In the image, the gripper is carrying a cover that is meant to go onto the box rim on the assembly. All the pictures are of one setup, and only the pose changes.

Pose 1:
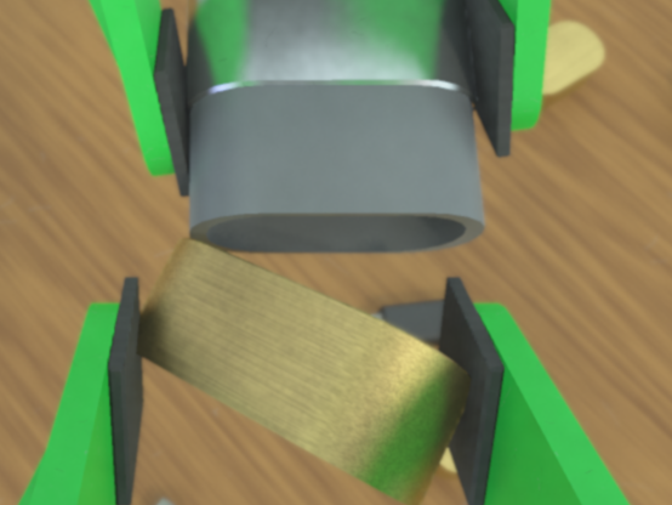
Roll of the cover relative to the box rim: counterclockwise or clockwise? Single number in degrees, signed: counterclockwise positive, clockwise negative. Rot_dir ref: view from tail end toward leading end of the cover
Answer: +28
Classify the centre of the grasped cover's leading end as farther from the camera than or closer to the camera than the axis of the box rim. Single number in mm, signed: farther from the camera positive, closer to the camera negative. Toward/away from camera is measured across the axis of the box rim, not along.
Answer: -2
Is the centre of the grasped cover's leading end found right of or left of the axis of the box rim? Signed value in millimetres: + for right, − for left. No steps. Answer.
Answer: -3
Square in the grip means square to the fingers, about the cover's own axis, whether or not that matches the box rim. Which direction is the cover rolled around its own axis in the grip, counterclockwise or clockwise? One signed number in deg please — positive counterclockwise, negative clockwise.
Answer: +30
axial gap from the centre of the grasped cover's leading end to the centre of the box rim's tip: 12 mm

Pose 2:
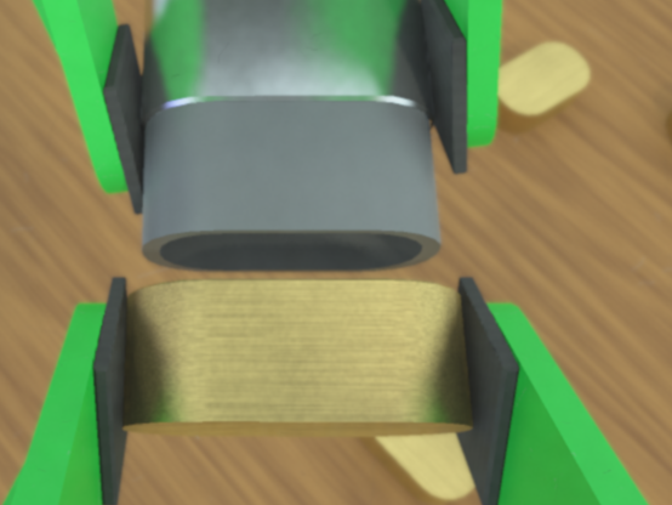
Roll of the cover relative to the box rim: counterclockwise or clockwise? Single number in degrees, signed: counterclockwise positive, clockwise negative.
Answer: 0
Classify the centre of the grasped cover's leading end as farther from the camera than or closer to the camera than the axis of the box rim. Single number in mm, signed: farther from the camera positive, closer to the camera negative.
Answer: 0
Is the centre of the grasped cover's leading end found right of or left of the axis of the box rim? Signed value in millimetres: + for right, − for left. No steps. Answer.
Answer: 0
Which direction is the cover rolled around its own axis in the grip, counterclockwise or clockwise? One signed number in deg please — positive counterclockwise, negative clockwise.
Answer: 0
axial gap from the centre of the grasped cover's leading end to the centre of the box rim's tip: 7 mm

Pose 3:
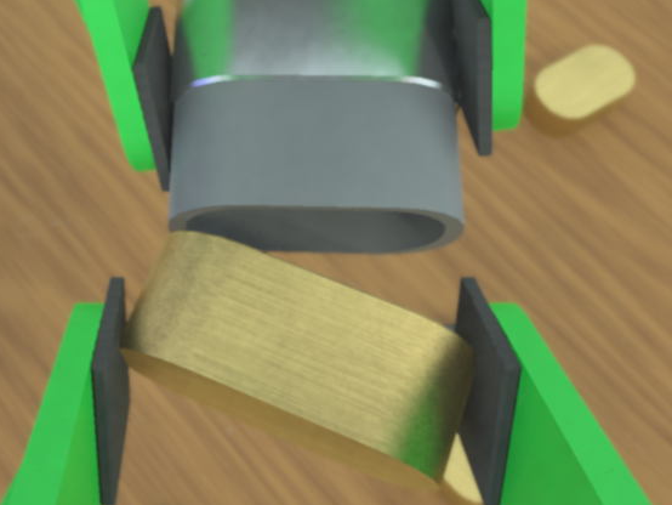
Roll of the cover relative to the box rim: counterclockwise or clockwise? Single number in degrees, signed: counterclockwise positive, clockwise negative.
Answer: -2
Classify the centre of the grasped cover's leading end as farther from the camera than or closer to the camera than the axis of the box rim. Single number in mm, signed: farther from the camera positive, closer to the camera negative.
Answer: 0
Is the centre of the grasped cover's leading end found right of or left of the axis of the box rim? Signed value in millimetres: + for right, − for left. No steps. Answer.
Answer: 0
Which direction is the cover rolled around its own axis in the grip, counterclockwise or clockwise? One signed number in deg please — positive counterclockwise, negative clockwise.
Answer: 0
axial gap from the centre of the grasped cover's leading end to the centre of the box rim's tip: 11 mm

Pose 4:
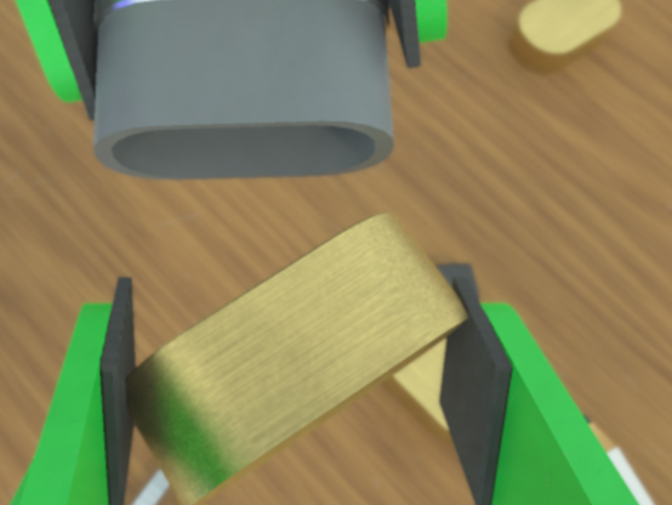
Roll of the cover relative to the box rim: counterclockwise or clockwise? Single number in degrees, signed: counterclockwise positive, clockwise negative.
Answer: -4
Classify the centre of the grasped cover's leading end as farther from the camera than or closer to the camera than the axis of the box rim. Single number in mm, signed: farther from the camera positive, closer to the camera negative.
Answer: +6
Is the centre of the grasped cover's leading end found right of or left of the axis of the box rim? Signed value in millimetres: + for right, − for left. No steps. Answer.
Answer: +2
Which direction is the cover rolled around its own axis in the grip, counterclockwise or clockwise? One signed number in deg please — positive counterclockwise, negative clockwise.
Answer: +1
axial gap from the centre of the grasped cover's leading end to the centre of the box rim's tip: 22 mm

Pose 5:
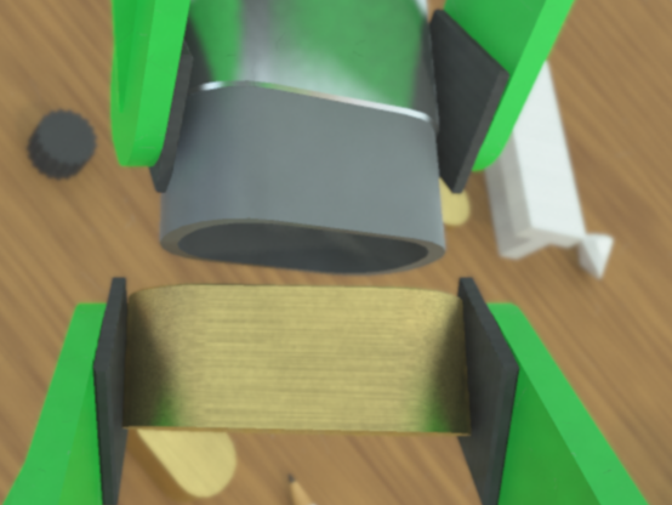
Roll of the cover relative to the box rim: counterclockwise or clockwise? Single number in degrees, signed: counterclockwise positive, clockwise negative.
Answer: +23
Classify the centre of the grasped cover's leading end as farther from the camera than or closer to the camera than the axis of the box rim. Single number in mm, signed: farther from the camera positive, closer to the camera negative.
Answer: -1
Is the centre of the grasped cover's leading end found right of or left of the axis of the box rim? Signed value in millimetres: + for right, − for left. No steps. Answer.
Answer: -2
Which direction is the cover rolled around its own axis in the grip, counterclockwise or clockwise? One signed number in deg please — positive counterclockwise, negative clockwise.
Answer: 0
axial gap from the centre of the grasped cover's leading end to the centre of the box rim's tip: 8 mm

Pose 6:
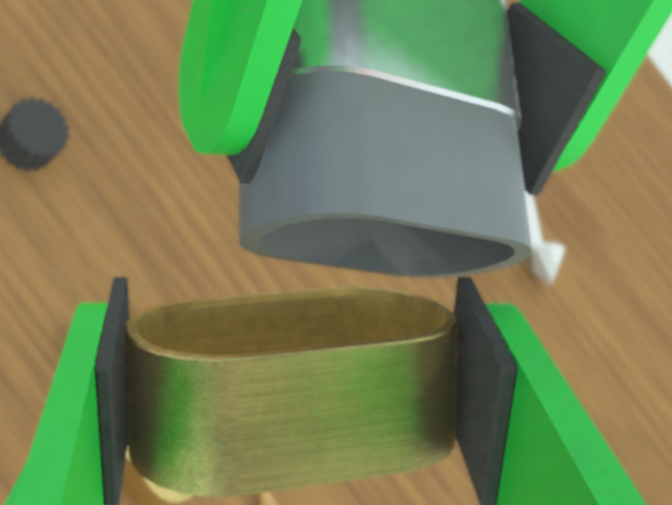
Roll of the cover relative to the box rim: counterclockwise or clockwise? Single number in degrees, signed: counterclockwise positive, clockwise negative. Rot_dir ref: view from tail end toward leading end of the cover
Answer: +14
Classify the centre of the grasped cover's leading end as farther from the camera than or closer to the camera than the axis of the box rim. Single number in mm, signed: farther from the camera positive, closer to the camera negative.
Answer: +3
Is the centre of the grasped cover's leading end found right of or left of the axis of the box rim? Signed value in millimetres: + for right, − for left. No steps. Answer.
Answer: -15
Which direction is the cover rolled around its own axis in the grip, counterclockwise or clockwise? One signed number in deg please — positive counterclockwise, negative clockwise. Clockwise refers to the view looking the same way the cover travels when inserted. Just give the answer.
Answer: -15
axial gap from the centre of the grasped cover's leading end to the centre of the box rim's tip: 9 mm

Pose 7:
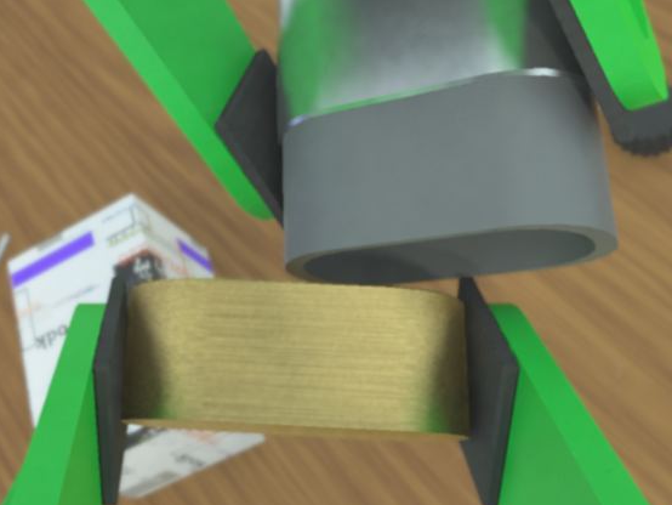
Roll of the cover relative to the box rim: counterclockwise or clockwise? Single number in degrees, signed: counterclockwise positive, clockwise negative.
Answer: -30
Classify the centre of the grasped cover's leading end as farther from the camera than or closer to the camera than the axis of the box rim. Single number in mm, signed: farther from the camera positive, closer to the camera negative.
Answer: +8
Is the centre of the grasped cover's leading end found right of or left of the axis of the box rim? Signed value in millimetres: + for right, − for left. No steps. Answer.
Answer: -22
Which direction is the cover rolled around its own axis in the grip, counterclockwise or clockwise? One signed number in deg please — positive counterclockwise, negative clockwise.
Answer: 0
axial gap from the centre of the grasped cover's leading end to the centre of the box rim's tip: 4 mm

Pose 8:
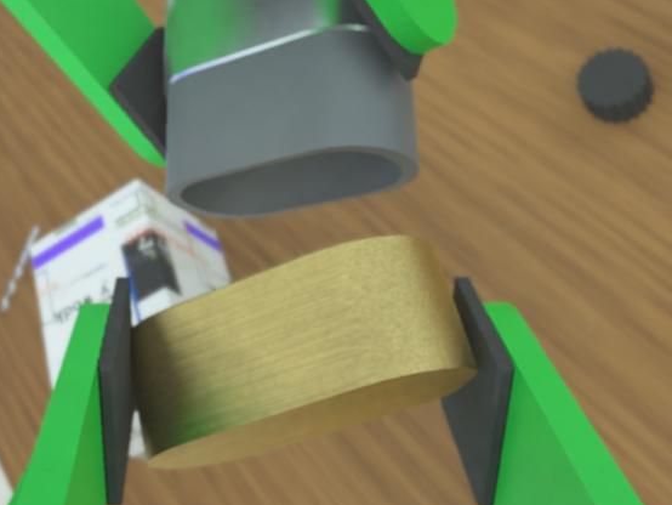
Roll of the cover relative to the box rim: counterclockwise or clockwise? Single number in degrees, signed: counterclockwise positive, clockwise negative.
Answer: -9
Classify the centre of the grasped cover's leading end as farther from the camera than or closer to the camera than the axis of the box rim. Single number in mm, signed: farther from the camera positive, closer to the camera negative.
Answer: -12
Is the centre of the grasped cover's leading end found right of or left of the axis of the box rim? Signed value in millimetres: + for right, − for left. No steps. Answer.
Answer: -2
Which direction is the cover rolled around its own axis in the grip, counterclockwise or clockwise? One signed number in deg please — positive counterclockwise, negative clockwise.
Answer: +27
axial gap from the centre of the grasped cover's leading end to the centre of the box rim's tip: 22 mm
